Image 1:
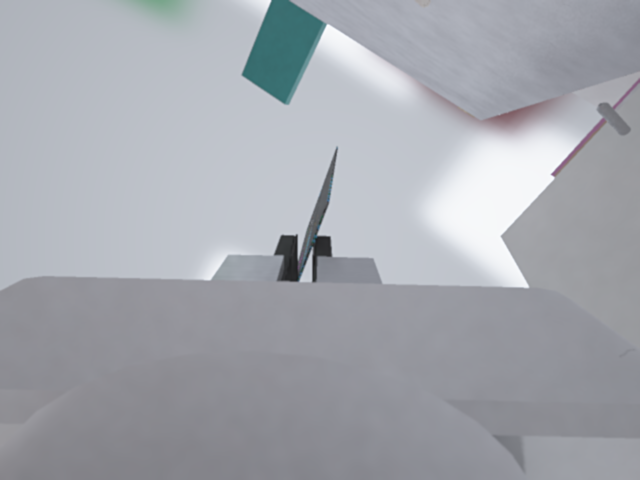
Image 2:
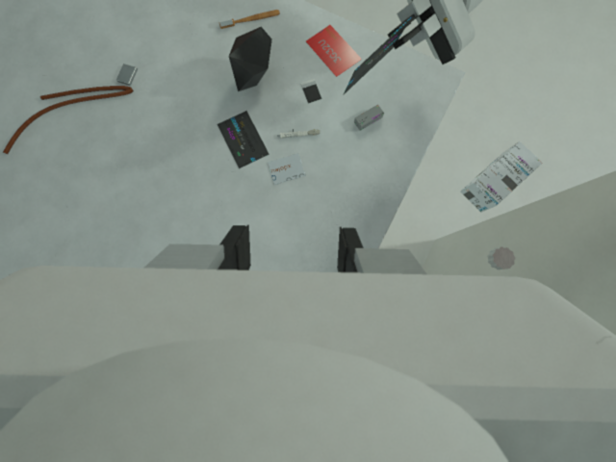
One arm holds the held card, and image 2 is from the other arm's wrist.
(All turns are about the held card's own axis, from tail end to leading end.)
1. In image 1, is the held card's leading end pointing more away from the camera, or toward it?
Away
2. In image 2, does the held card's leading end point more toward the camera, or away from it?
Toward
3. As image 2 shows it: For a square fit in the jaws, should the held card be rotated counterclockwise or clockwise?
Clockwise
